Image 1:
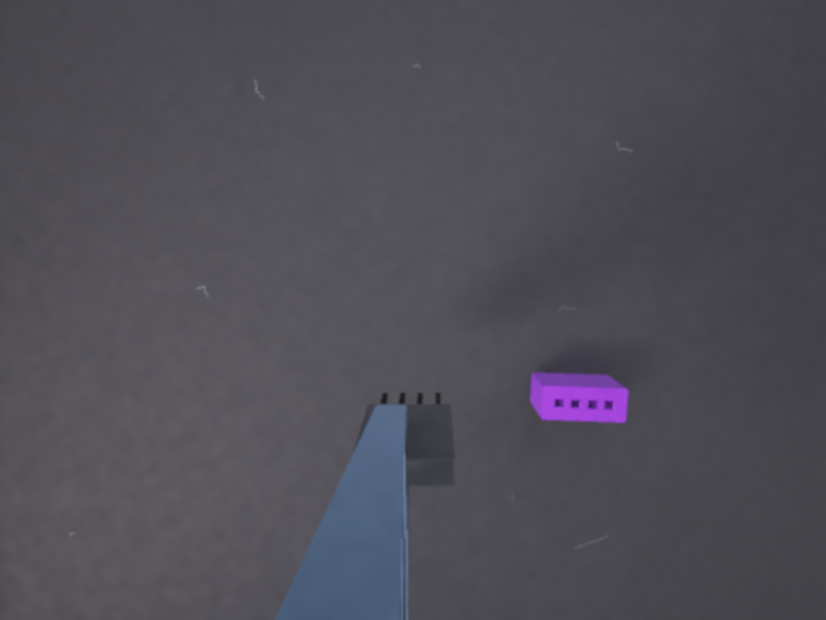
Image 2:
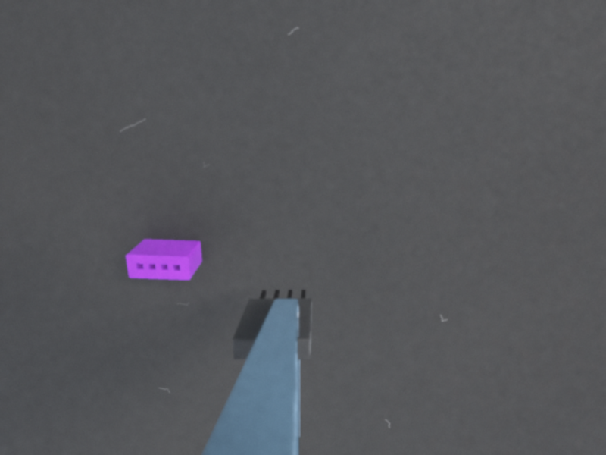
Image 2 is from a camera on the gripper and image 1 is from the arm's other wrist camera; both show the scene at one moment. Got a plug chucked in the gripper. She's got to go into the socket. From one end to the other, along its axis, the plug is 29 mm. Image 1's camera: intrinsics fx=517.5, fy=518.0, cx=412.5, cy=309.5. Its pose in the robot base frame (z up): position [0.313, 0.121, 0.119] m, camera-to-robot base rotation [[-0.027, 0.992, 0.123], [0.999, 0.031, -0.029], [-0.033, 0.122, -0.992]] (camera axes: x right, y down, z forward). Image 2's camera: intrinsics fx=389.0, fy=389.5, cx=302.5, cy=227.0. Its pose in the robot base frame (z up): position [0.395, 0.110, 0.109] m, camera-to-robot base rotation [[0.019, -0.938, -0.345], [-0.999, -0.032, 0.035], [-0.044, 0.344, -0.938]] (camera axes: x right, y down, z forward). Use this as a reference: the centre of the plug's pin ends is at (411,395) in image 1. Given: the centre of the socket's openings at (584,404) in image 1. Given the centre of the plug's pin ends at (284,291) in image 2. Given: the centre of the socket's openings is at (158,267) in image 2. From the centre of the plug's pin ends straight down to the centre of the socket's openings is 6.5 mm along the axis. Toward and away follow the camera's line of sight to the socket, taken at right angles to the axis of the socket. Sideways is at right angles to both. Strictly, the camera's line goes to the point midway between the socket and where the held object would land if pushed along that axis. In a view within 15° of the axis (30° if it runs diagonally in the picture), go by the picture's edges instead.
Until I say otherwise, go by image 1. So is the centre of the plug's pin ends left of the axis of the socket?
Yes
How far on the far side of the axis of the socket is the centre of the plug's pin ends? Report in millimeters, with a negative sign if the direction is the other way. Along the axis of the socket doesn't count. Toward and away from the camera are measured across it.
-18
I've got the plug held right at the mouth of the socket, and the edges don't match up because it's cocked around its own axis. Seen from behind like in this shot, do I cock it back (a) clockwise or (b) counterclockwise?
a
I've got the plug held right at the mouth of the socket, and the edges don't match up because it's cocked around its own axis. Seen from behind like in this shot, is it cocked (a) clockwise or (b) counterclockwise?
b
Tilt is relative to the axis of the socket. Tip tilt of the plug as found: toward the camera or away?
As found, the tip is tilted 6° toward the camera.
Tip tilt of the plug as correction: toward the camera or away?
As correction, the tip should be tilted 6° away from the camera.
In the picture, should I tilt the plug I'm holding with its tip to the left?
Yes
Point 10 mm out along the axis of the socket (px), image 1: (599,419)
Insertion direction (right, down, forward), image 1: [0.03, -0.12, 0.99]
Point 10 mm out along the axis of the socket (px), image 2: (143,284)
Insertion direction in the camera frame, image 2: [0.04, -0.34, 0.94]
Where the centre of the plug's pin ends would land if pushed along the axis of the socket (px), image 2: (286,280)
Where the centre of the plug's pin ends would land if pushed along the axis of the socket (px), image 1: (412,386)
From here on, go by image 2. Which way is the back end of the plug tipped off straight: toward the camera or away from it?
The back end is tipped toward the camera.
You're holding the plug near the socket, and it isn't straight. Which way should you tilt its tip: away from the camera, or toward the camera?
toward
